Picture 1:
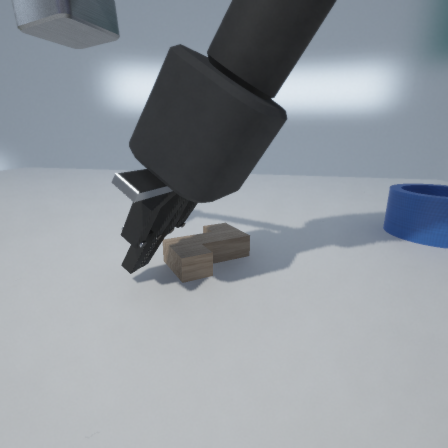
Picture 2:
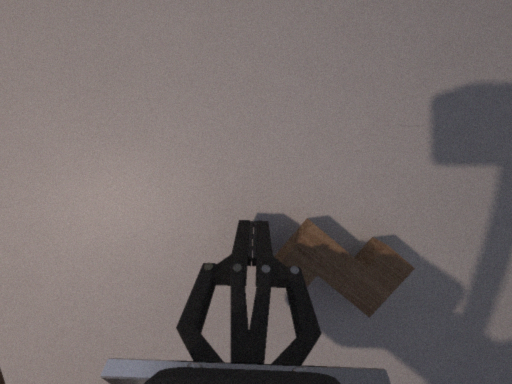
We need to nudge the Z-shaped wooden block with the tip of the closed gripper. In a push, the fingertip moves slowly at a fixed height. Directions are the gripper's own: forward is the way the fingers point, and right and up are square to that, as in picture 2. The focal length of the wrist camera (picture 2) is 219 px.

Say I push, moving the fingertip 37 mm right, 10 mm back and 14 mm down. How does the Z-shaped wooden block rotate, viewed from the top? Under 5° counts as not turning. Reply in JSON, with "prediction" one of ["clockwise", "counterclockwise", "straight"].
{"prediction": "straight"}
